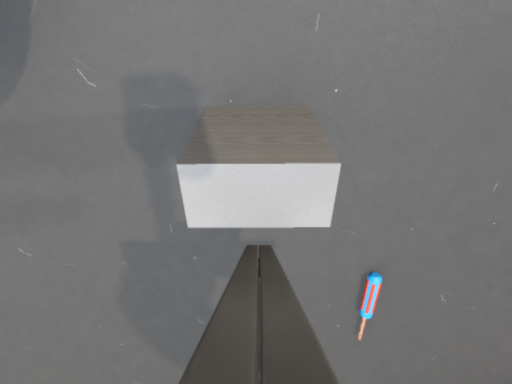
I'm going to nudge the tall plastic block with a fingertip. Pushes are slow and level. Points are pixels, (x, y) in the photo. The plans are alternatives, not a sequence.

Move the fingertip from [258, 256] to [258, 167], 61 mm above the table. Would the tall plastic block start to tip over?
Yes.

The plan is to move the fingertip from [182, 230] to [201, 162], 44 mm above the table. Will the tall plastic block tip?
No

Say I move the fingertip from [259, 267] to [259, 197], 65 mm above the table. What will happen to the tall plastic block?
It starts to tip over.
